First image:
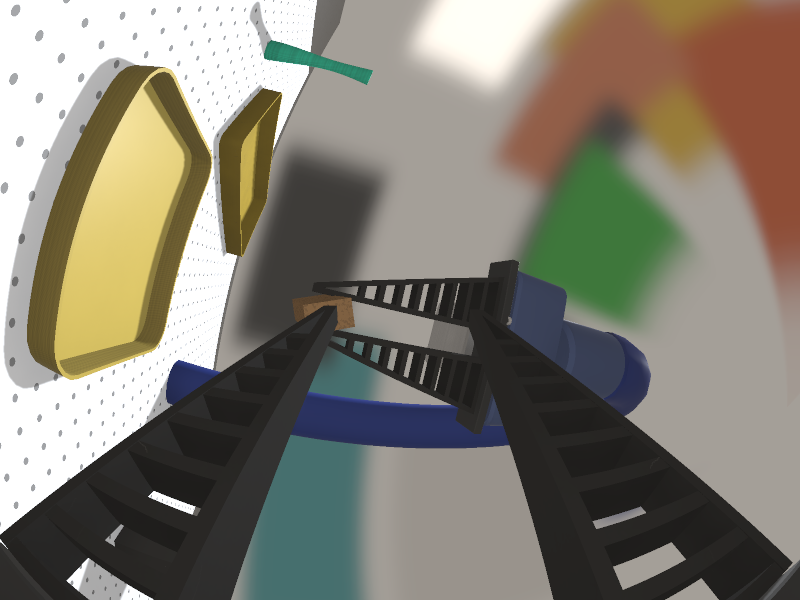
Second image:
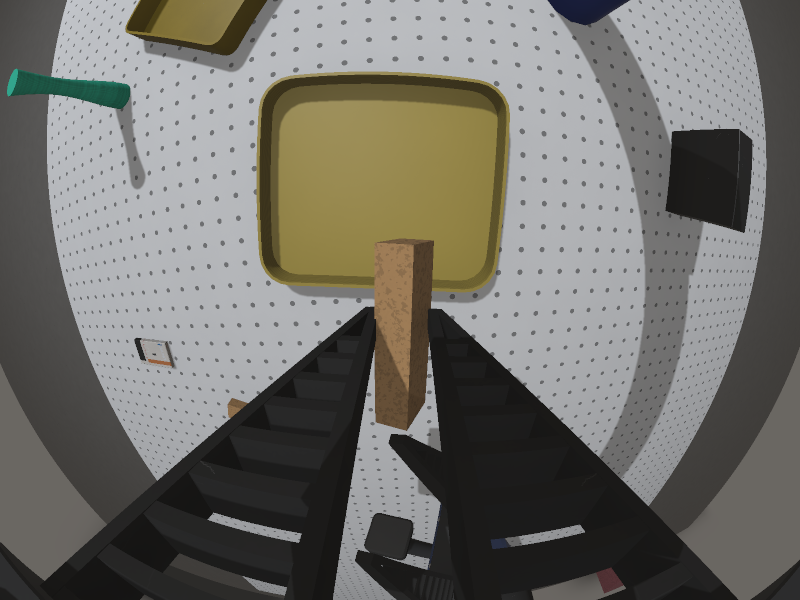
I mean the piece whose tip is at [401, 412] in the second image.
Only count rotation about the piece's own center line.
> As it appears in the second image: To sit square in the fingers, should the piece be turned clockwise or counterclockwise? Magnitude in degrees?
21.2° counterclockwise
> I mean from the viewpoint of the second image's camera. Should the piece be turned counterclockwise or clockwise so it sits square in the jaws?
Counterclockwise
